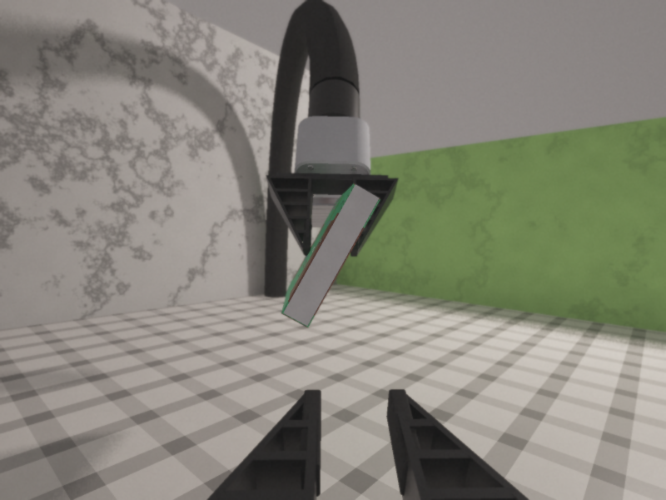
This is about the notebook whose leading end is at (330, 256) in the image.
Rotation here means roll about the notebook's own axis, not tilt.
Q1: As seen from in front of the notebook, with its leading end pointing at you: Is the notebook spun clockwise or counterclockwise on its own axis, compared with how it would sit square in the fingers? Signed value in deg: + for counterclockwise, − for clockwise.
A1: -28
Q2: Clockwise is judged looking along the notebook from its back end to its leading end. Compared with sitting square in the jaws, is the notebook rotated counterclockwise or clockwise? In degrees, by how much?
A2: 28° counterclockwise
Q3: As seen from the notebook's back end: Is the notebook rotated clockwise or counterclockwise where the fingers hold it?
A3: counterclockwise
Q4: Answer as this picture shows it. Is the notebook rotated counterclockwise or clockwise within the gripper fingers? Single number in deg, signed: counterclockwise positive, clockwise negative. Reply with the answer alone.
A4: -28
